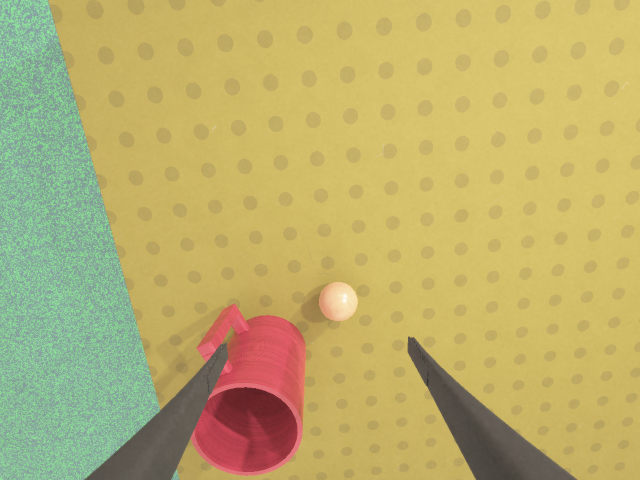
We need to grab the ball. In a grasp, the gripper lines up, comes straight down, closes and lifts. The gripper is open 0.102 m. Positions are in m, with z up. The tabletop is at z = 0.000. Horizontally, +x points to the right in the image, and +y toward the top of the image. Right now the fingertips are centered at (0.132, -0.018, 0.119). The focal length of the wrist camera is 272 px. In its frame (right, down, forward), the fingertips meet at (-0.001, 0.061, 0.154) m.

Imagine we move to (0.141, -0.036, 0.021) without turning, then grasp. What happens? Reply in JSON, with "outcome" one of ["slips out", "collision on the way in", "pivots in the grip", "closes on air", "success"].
{"outcome": "success"}

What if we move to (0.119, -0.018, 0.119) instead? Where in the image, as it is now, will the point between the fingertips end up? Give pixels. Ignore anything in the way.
(294, 347)

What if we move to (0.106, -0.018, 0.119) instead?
(271, 347)

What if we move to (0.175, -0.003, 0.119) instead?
(395, 320)

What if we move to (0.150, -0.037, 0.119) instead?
(347, 374)

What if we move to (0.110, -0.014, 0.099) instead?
(282, 322)

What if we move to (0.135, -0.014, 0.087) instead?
(321, 313)

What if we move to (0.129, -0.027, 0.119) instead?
(313, 360)

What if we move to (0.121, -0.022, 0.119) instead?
(299, 352)
